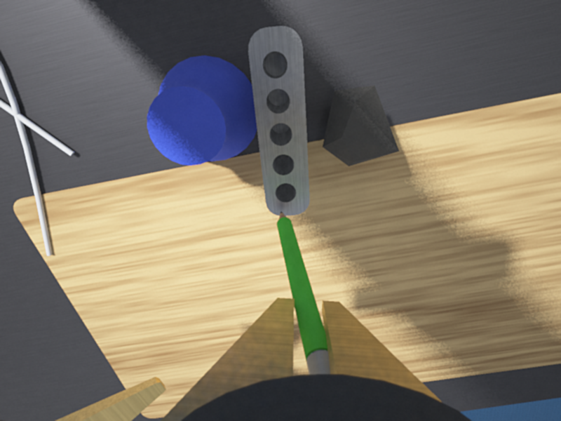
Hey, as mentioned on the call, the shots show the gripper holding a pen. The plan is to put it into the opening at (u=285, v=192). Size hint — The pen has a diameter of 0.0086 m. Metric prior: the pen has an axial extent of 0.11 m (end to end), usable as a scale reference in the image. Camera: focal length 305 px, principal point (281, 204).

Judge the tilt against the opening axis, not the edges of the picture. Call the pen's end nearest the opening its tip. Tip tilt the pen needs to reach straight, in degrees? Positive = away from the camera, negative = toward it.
+2°
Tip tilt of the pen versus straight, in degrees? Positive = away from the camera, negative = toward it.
-2°
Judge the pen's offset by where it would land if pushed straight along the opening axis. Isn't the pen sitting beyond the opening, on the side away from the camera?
Yes
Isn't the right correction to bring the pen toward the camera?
Yes
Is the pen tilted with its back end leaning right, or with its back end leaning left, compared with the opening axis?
right
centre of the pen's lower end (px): (281, 212)
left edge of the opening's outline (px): (275, 193)
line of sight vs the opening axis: 23°
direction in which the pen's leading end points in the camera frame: [-0.12, -0.45, 0.89]
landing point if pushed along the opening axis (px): (281, 210)
